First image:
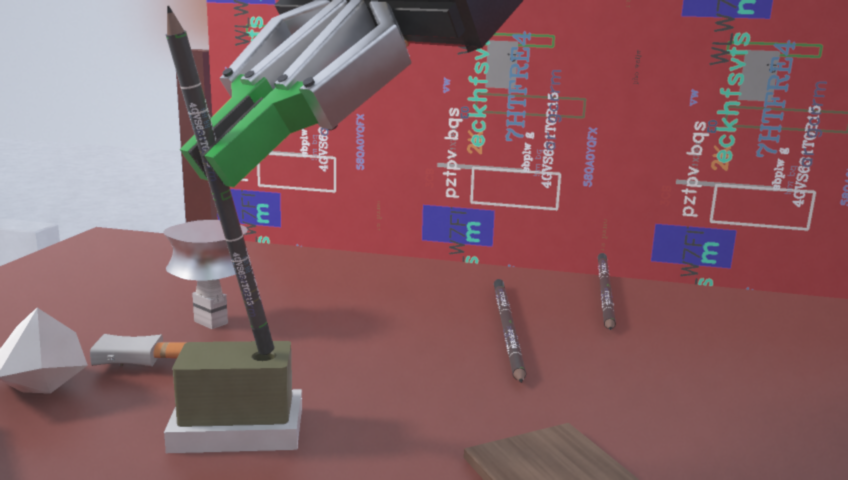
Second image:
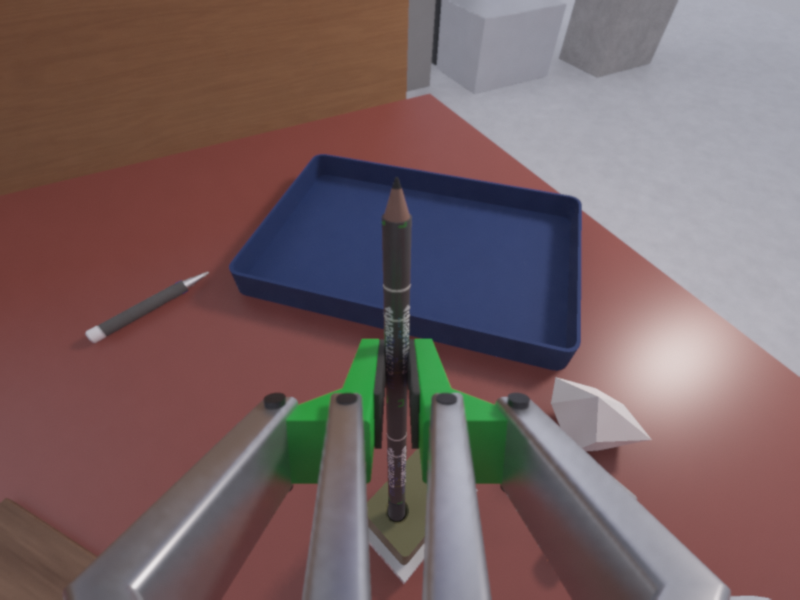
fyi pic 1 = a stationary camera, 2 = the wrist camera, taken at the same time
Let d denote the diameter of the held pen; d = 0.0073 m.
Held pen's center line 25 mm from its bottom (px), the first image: (253, 304)
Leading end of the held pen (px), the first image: (266, 351)
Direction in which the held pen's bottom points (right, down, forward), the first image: [0.13, 0.87, 0.47]
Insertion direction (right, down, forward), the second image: [-0.01, 0.63, 0.77]
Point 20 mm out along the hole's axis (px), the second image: (397, 499)
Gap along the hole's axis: 1.7 mm
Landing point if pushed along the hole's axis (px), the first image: (267, 354)
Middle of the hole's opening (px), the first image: (263, 355)
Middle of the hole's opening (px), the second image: (396, 510)
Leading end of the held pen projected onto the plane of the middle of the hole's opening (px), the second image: (396, 514)
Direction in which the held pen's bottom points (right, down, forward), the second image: [0.00, 0.81, 0.59]
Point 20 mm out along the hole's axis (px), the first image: (262, 313)
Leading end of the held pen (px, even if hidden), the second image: (396, 513)

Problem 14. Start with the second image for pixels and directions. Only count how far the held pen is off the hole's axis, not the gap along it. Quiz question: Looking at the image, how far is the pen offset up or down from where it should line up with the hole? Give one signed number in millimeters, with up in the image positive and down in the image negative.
-1.6 mm

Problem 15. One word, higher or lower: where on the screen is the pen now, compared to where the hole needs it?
lower
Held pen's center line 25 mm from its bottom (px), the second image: (396, 482)

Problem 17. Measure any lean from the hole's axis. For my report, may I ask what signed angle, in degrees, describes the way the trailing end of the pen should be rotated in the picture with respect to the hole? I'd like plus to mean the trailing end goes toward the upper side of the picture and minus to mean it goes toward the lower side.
-15°

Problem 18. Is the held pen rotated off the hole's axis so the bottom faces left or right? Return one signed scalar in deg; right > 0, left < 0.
0
